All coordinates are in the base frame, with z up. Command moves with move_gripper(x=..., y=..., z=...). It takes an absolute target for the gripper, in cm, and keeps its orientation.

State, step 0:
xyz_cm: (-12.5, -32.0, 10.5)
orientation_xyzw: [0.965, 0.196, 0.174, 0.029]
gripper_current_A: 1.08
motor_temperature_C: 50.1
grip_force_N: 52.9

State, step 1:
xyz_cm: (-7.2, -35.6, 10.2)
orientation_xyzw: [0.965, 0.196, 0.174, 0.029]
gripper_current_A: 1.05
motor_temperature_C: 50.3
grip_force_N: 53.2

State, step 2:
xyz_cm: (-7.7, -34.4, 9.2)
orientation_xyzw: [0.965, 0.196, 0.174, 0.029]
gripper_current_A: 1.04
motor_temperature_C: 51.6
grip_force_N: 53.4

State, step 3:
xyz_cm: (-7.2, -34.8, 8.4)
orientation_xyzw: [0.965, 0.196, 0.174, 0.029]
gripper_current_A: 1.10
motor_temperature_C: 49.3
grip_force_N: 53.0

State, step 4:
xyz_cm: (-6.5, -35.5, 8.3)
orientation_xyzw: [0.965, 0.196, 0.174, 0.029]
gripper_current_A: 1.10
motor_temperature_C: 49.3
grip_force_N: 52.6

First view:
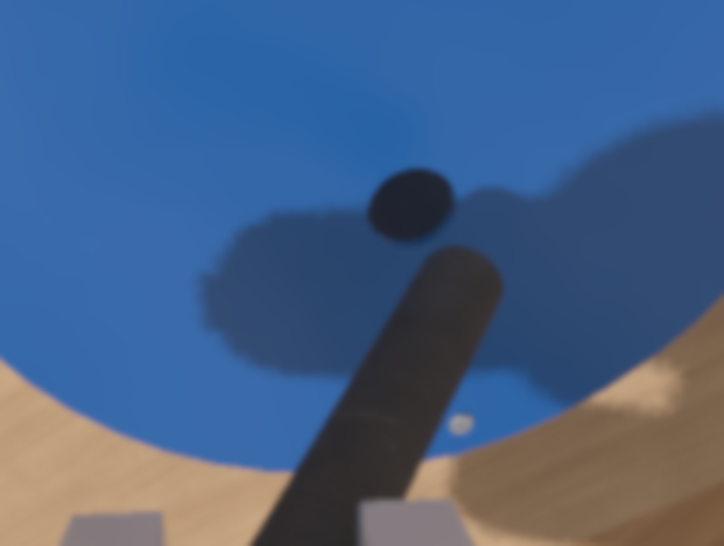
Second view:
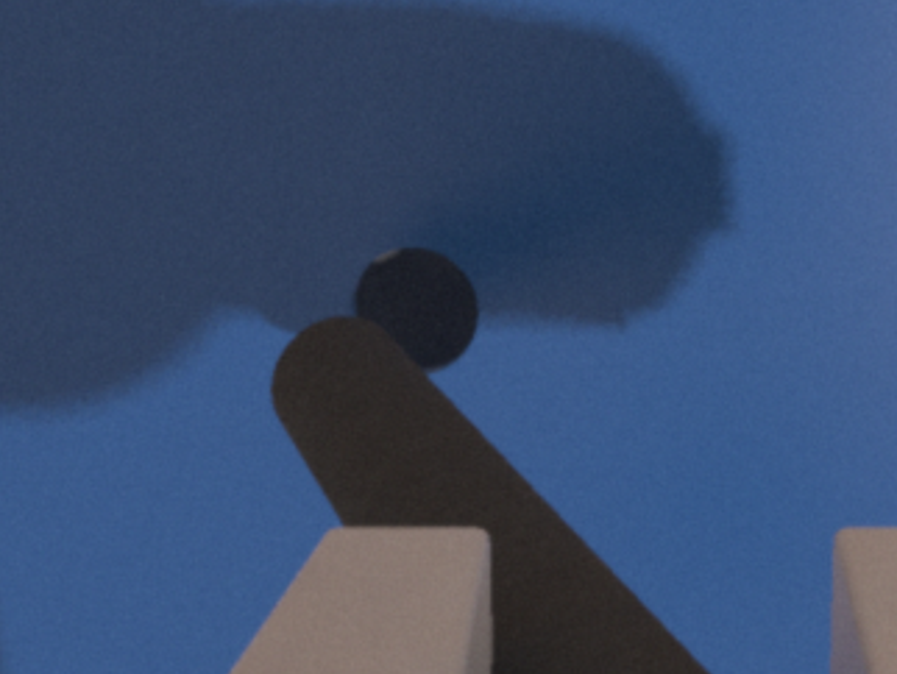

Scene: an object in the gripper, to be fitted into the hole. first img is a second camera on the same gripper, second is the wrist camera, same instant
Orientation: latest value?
[0.965, 0.196, 0.174, 0.029]

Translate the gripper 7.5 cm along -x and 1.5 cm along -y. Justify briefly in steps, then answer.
Now at (-6.5, -35.5, 8.3)
Move by (-7.5, -1.5, 0.0)
x: -6.5 - 7.5 = -14.0
y: -35.5 - 1.5 = -37.0
z: 8.3 + 0.0 = 8.3
Answer: move_gripper(x=-14.0, y=-37.0, z=8.3)

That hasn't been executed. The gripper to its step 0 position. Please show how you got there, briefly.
Now at (-6.5, -35.5, 8.3)
Move by (-6.0, 3.5, 2.2)
x: -6.5 - 6.0 = -12.5
y: -35.5 + 3.5 = -32.0
z: 8.3 + 2.2 = 10.5
Answer: move_gripper(x=-12.5, y=-32.0, z=10.5)
